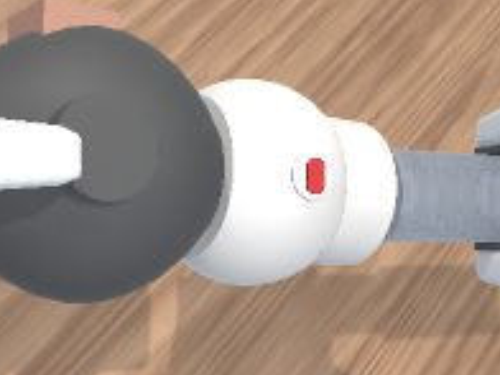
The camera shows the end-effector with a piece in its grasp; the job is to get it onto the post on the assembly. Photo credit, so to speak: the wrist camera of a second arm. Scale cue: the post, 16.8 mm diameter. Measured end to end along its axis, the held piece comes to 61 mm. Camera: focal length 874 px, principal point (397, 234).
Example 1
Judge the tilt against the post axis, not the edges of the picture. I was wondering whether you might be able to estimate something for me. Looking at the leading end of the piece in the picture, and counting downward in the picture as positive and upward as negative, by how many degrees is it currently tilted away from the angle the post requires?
+3.6°
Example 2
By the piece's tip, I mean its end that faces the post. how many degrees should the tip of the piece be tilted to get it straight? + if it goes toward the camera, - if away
+9.1°
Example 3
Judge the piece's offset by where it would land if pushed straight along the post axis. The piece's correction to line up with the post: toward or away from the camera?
Away
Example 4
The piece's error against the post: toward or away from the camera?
Toward
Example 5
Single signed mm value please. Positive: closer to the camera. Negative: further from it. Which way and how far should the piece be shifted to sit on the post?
-7
